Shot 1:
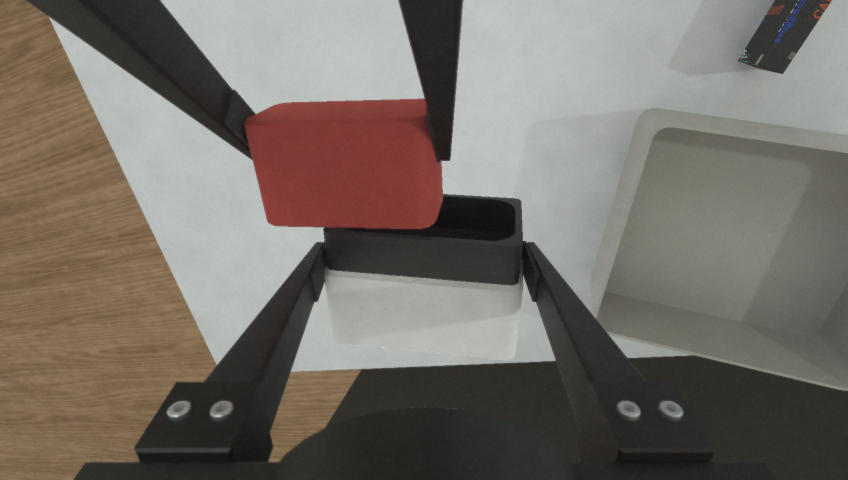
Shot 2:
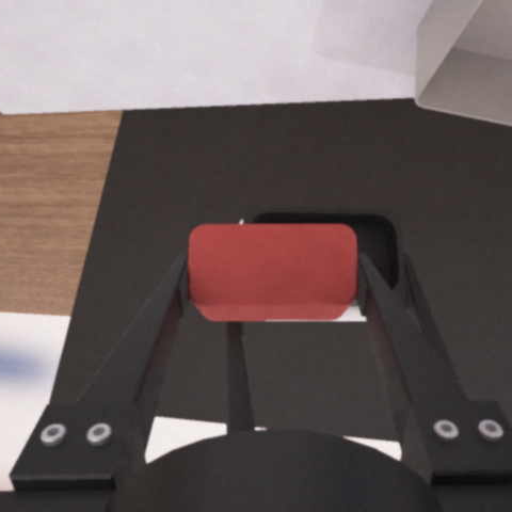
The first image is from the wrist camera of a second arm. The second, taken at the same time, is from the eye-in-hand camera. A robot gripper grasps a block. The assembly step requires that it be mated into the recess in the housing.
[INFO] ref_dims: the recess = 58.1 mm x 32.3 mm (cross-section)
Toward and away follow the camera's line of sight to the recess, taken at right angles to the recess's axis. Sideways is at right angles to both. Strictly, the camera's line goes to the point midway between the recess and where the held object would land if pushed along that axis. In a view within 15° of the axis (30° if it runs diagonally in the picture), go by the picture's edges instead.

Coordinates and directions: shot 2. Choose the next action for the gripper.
Swing the block's back end 3.0° to the right, pivoting on its leading end. Move the block 0.0127 m to the right and 0.0212 m away from the viewer. Then slide it straight in.

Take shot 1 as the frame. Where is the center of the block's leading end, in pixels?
[357, 210]

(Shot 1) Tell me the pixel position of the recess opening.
[428, 214]

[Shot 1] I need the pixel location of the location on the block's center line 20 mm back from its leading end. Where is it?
[349, 147]

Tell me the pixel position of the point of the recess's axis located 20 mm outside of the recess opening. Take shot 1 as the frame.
[428, 156]

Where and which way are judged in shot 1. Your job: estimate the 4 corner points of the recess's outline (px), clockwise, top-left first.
[358, 191], [515, 200], [515, 242], [329, 229]

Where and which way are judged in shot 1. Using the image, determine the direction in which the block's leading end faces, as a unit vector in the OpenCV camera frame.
[0.06, 0.88, 0.47]

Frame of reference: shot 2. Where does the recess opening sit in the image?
[323, 252]

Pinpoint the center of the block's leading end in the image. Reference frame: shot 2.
[273, 285]

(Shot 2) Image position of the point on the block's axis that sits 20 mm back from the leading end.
[273, 272]

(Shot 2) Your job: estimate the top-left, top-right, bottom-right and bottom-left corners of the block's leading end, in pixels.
[205, 254], [340, 253], [343, 318], [203, 318]

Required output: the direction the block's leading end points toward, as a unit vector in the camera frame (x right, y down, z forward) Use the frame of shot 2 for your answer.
[-0.02, 0.26, 0.96]

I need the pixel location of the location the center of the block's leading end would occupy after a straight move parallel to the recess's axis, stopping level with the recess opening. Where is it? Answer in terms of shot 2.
[272, 289]

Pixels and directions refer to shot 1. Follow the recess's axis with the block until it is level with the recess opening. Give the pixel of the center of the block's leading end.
[359, 229]
